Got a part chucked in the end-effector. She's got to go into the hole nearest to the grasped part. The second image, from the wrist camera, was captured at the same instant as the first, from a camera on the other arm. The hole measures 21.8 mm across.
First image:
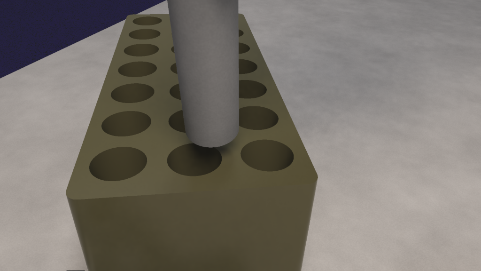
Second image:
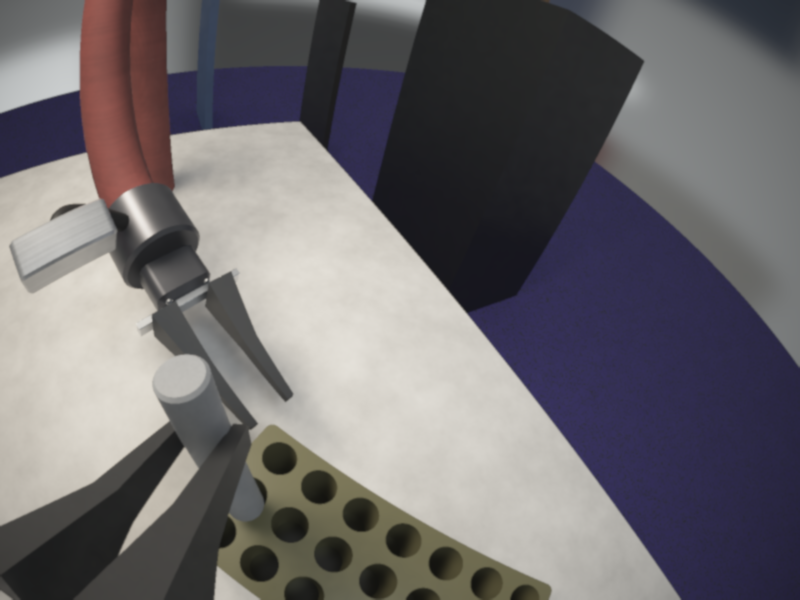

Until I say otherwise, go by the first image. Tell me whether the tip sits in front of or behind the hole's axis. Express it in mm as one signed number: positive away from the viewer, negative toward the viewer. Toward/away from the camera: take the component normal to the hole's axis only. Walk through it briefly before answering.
The first image: tip at [212, 130], hole at [194, 158]
The second image: tip at [245, 504], hole at [249, 493]
Let g be the gap along the axis, d the offset away from the first image's camera, and s the offset to the right in the first image
s ≈ 7.4 mm
In the first image it looks 10.8 mm out along the axis: 0.8 g + 0.6 d - 0.02 s = 10.8
In the second image it looks -5.0 mm out along the axis: 0.26 g - 0.86 d - 0.43 s = -5.0
Solving: g = 9.9 mm, d = 5.1 mm
Final answer: 5.1
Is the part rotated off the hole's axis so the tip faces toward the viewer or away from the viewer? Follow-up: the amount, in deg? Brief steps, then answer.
If it were straight, the part would be seen about 57° from end-on
It's seen about 46° from end-on
Its tail end leans 57 - 46 = 11° toward the viewer, so its tip points away from the viewer
Final answer: 11° away
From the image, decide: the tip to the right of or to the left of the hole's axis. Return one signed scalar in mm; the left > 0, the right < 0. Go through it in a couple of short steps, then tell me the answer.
Tip at [212, 130], hole at [194, 158]
Gap along the axis ≈ 9.9 mm
Pushed straight in, it lands at [212, 150]
Its miss has a component of 18.2 px to the right
Scale that way ≈ 2.47 px/mm
Offset = 18.2 / 2.47 = 7.4 mm
Final answer: -7.4
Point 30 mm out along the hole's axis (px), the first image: [191, 91]
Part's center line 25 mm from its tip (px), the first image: [208, 79]
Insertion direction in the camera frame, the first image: [-0.03, 0.83, 0.55]
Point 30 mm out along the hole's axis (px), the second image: [243, 479]
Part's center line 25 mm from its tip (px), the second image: [234, 486]
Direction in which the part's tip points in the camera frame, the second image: [-0.11, 0.78, 0.62]
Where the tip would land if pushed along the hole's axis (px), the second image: [247, 508]
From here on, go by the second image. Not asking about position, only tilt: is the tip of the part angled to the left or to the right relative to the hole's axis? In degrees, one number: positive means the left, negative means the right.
-7
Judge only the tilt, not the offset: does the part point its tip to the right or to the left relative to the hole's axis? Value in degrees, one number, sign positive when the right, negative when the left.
7
